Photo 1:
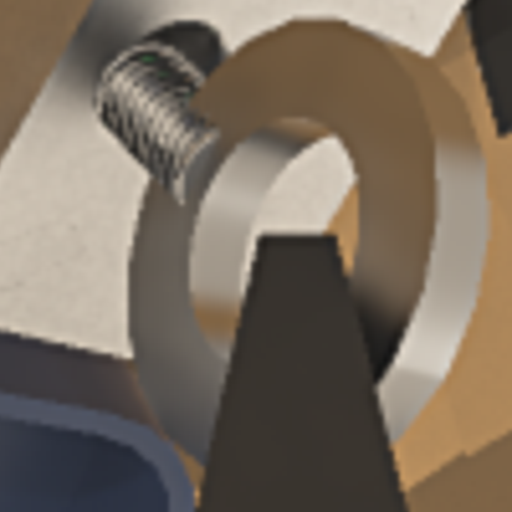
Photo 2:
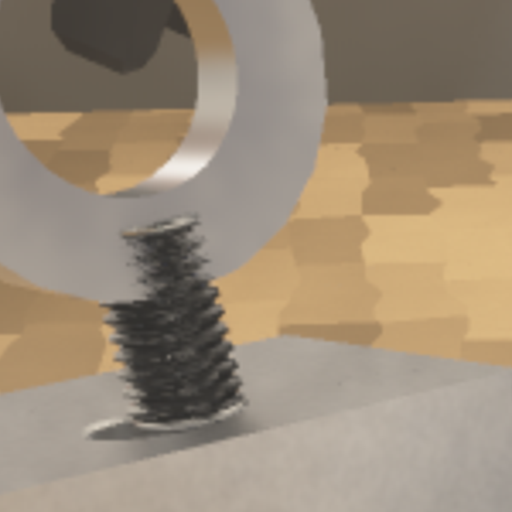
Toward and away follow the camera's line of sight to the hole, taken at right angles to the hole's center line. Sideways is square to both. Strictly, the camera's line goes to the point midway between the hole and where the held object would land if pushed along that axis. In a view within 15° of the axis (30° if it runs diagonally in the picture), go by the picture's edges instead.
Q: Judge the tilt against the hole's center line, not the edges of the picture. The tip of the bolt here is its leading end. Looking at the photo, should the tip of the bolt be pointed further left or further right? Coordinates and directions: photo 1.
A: It should be pointed further right.
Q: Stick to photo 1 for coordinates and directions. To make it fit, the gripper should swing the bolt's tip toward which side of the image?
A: Right
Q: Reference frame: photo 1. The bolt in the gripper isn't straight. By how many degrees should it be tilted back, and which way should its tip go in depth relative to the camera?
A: 1.6°, tip toward the camera
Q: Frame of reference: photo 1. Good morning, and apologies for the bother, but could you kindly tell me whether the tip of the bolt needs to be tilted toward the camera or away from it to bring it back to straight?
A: Toward
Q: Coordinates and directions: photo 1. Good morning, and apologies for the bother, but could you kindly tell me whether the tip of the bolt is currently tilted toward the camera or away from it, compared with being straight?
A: Away
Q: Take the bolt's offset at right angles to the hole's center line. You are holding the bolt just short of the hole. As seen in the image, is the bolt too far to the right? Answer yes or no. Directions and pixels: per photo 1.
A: No
